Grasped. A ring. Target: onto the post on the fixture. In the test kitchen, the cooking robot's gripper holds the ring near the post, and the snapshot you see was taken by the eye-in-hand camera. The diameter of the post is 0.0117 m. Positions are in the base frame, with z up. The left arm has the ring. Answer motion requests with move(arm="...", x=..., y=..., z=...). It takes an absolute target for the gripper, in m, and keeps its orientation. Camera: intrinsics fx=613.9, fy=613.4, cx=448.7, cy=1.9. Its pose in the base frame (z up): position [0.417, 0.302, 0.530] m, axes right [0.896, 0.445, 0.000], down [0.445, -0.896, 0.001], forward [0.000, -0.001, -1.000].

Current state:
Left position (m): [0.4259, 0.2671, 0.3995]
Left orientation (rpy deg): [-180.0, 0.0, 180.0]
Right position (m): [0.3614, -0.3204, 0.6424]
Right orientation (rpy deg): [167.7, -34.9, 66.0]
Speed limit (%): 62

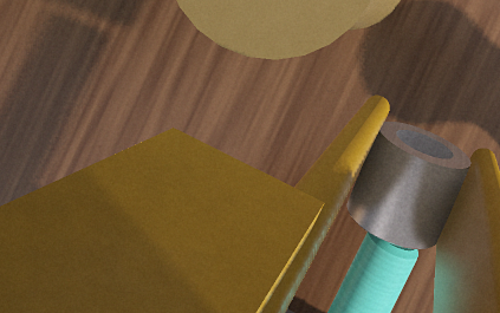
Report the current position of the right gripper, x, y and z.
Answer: [0.3614, -0.3204, 0.6424]
